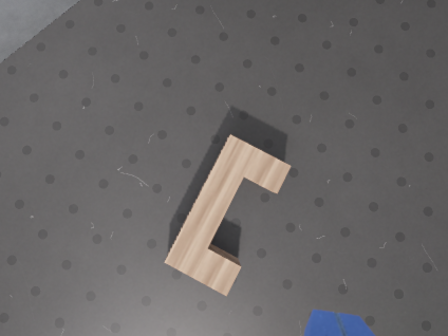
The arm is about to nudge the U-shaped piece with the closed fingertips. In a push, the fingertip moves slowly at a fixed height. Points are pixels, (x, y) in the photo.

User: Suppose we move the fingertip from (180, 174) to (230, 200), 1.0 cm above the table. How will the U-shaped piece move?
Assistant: It slides, and turns clockwise by about 20° (seen from above).

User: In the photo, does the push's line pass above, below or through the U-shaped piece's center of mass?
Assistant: Above it
